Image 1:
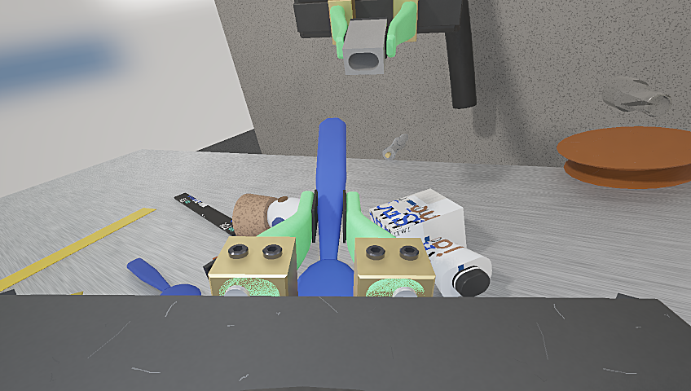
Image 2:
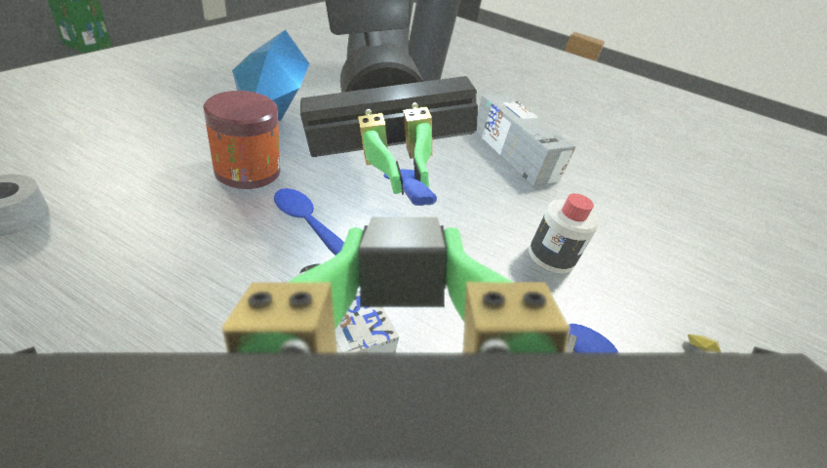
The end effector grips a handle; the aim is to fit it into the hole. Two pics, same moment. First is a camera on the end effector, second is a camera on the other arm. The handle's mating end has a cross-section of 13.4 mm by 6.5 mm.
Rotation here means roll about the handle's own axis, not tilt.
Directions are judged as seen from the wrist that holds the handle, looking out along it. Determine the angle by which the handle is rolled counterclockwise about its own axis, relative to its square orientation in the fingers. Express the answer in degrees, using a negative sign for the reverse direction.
5

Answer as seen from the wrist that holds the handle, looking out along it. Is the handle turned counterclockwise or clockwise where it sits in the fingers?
Counterclockwise

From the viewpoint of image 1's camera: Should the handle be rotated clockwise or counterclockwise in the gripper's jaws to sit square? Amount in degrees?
Clockwise, 5°
